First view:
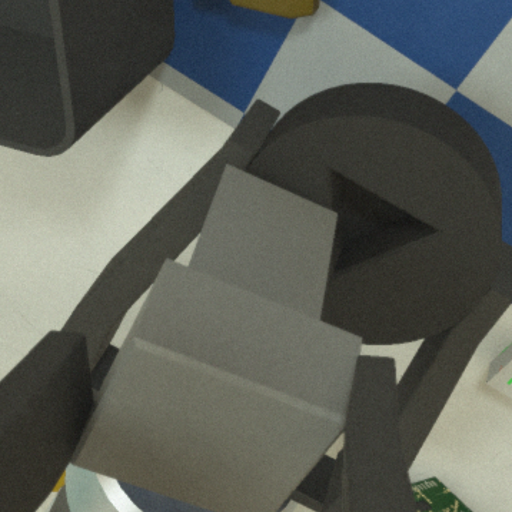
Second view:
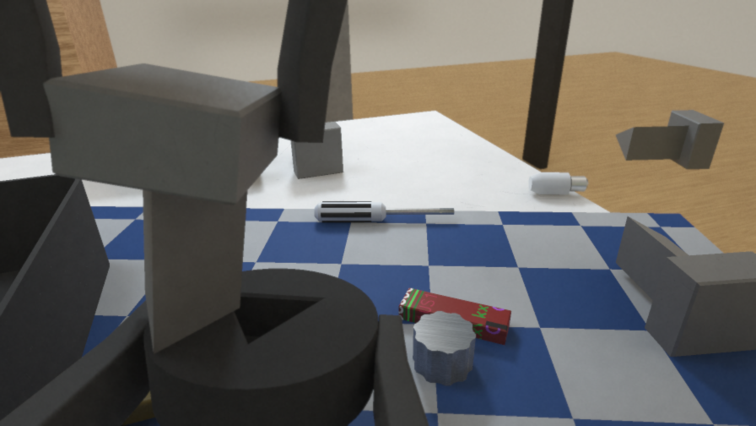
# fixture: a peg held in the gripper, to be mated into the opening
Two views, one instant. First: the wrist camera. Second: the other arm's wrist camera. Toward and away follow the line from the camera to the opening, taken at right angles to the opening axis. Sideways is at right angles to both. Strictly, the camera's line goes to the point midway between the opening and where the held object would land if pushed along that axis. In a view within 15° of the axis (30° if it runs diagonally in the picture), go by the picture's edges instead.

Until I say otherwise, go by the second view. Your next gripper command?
Tilt the peg's back end 5° to the left and 7° further from the camera, pivoting on its leading end. Shift the peg 24.5 mm to the right. Then guide it straight in.
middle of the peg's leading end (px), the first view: x=269, y=212
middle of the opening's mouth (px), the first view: x=366, y=227
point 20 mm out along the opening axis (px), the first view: x=353, y=274
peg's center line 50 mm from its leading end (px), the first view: x=225, y=369
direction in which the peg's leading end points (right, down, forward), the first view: [0.05, -0.58, 0.81]
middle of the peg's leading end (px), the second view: x=181, y=316
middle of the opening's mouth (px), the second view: x=265, y=309
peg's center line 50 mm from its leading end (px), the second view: x=183, y=153
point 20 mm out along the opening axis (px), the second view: x=263, y=250
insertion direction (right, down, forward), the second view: [-0.04, 0.95, 0.31]
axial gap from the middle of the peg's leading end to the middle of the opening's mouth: 1.4 mm
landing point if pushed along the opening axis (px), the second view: x=181, y=320
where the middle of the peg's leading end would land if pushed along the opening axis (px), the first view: x=270, y=209

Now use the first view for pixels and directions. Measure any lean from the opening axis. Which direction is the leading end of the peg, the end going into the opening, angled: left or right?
left

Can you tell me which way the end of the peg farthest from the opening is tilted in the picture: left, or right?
Right
